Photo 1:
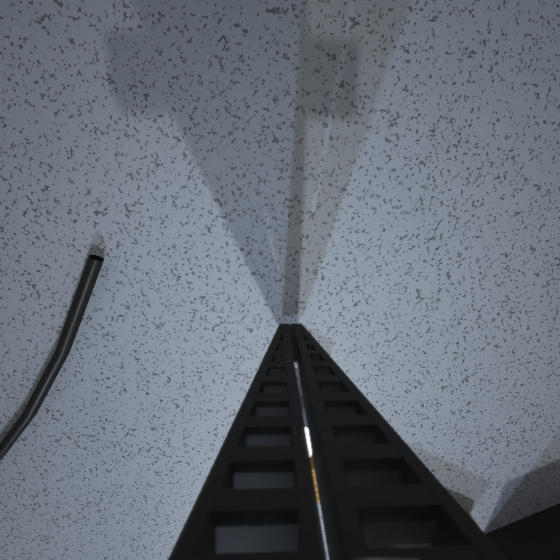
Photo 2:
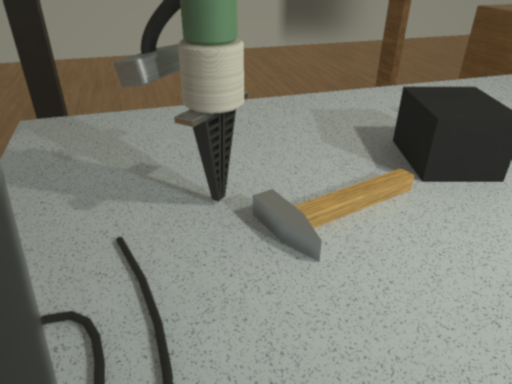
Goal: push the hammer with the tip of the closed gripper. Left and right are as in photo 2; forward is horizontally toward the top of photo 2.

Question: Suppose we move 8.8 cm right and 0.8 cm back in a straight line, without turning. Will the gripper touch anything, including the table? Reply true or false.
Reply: true
